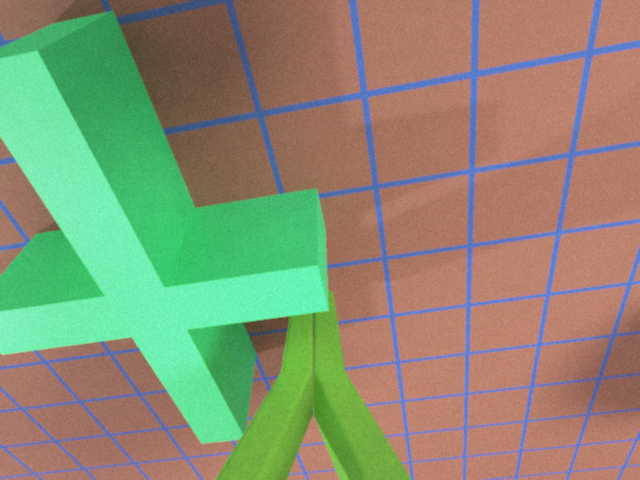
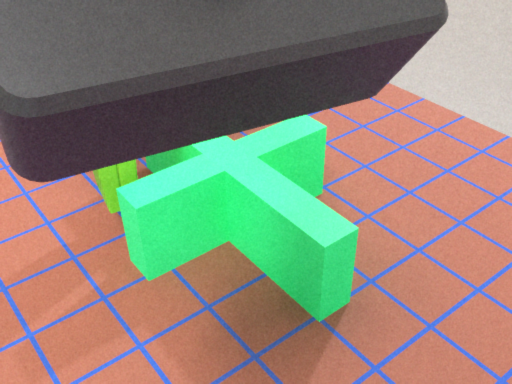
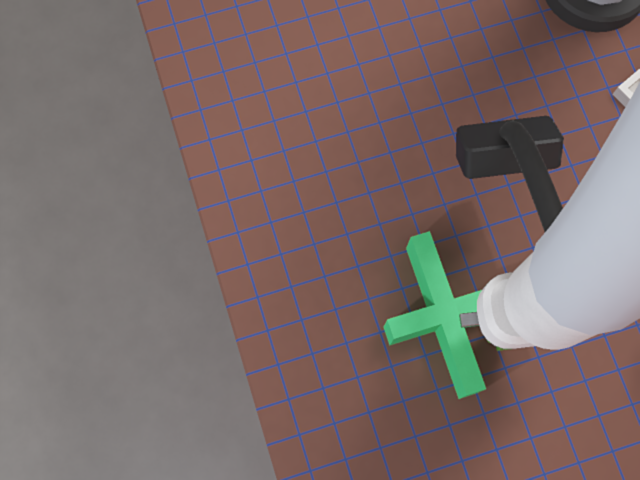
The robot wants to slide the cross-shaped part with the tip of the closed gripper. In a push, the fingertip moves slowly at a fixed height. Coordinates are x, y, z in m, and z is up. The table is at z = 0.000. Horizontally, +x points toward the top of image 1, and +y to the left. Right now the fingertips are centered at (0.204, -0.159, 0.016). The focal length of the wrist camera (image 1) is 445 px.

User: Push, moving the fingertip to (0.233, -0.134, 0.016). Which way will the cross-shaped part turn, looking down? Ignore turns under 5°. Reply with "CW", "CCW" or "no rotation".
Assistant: CCW
